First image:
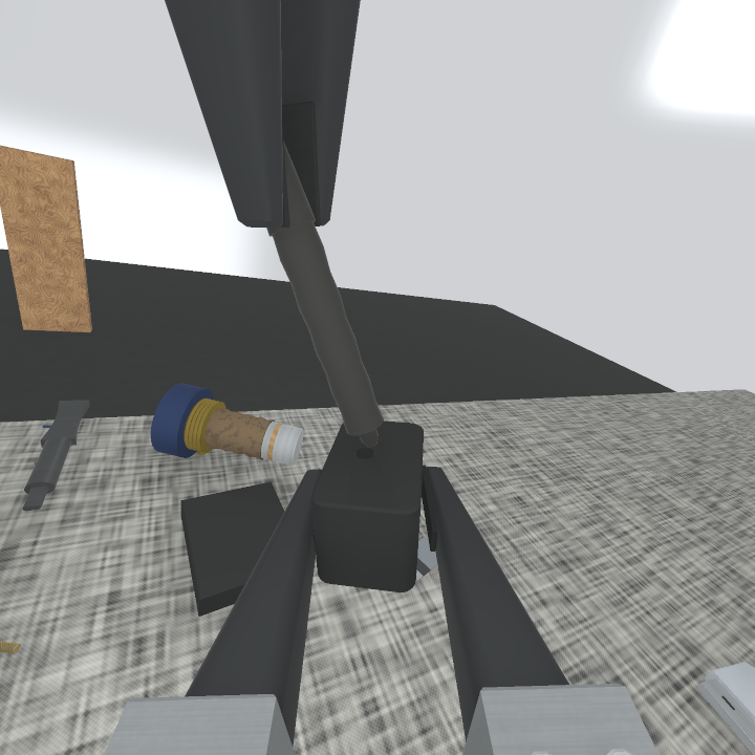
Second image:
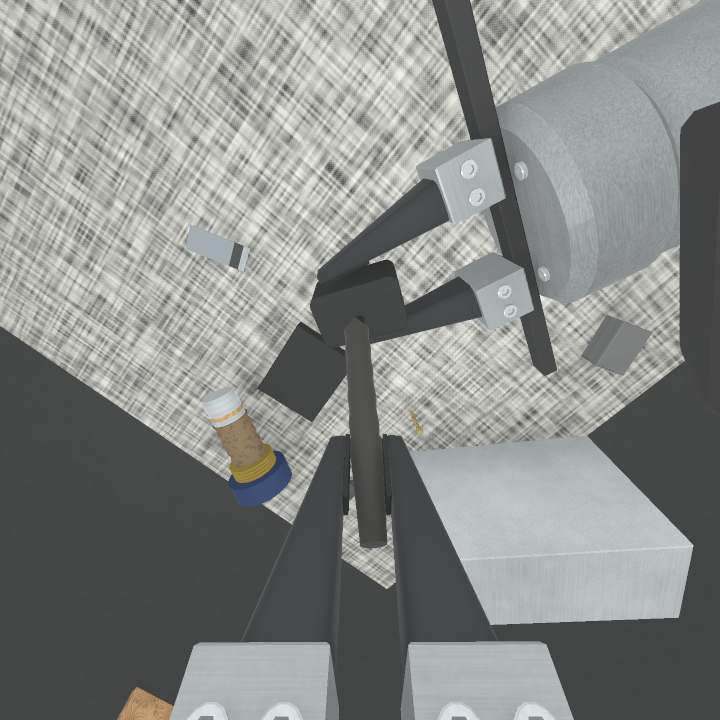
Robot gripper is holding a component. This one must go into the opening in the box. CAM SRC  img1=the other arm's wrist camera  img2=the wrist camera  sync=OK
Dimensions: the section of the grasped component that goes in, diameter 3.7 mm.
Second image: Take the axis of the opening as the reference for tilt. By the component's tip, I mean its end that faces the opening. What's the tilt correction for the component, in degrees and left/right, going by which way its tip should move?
4° right

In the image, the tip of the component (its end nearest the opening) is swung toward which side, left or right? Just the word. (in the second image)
left

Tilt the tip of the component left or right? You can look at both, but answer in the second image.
Right

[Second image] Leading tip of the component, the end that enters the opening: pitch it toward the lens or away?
Away

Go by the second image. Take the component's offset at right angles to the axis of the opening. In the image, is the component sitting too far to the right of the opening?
No

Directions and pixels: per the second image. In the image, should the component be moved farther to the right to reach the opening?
Yes

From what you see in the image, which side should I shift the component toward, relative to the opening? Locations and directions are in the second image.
The right

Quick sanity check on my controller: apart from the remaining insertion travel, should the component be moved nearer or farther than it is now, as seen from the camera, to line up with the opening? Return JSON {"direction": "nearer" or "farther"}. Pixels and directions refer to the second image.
{"direction": "farther"}

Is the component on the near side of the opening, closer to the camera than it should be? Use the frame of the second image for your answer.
Yes

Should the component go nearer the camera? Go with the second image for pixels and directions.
No
